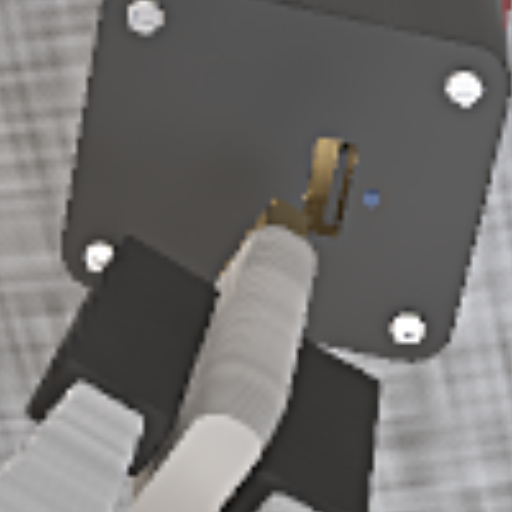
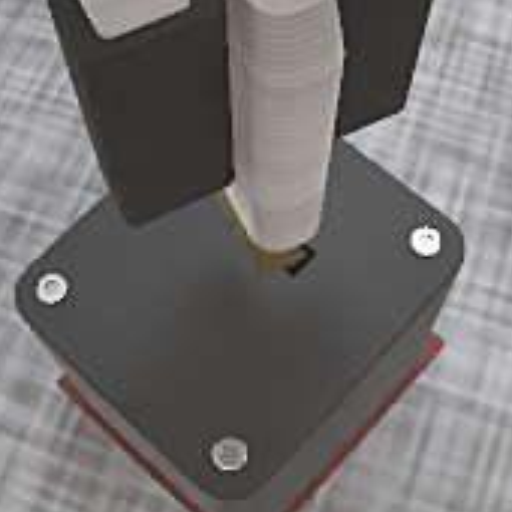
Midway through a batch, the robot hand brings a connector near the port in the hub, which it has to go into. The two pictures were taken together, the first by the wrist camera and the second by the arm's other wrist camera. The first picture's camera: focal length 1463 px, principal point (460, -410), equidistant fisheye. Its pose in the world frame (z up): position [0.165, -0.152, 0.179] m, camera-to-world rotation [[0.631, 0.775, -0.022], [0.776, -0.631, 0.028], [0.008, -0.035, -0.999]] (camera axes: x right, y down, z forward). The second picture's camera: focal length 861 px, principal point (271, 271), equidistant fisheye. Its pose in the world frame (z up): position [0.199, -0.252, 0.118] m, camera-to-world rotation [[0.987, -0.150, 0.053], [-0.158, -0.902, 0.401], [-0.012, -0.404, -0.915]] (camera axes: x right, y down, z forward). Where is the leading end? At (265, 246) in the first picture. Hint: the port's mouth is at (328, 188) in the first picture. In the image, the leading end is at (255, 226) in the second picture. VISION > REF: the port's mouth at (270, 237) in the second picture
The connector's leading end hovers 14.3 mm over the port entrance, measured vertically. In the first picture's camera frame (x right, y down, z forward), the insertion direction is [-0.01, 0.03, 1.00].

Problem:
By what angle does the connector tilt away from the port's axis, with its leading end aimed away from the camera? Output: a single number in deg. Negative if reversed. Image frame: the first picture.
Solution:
-2.0
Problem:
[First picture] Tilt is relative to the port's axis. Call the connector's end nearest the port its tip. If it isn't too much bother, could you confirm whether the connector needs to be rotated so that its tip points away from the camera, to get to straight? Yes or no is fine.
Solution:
Yes
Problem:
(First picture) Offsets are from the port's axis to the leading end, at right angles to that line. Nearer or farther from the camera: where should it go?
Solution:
nearer
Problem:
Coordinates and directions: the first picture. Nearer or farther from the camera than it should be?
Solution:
farther
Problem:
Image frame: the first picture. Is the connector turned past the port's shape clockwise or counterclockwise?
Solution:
clockwise
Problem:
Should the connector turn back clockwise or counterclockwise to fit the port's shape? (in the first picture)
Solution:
counterclockwise
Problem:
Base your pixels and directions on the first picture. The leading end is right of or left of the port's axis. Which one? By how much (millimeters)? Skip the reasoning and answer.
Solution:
Left, 5 mm
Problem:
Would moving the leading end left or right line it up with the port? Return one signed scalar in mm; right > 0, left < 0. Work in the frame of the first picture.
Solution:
5
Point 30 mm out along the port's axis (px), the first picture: (304, 297)
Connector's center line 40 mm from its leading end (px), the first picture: (206, 443)
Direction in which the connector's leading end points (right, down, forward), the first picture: [0.00, 0.00, 1.00]
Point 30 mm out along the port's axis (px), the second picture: (267, 105)
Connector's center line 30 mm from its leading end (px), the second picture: (254, 70)
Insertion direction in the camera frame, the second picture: [0.01, 0.40, 0.91]
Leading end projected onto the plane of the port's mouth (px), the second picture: (258, 277)
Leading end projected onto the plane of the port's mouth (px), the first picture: (279, 198)
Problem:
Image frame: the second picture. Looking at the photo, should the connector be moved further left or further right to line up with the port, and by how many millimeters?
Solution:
Further right, 2 mm
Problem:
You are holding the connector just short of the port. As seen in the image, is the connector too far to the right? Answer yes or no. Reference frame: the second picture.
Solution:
No
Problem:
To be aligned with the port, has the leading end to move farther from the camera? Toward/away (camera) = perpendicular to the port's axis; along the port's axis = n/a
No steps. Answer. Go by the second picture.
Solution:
Yes
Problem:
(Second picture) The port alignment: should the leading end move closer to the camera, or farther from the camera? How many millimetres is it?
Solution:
Farther, 6 mm
